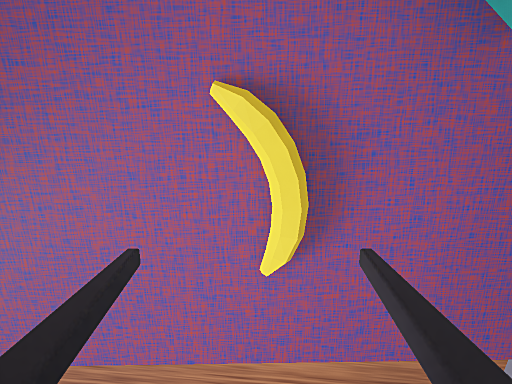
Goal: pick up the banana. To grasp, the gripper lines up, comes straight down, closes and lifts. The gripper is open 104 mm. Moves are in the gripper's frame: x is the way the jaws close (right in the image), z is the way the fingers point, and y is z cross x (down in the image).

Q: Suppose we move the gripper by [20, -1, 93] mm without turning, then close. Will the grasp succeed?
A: Yes

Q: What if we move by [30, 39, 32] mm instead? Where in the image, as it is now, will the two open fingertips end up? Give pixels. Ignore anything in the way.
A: [214, 290] and [387, 290]

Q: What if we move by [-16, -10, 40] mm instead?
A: [134, 208] and [311, 208]

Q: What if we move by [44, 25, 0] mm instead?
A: [234, 301] and [444, 301]

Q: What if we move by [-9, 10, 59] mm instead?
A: [158, 228] and [316, 227]

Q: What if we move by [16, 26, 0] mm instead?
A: [176, 303] and [386, 304]

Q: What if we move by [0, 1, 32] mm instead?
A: [160, 232] and [343, 232]

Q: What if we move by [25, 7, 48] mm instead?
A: [207, 229] and [374, 229]

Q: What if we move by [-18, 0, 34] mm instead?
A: [129, 228] and [310, 228]
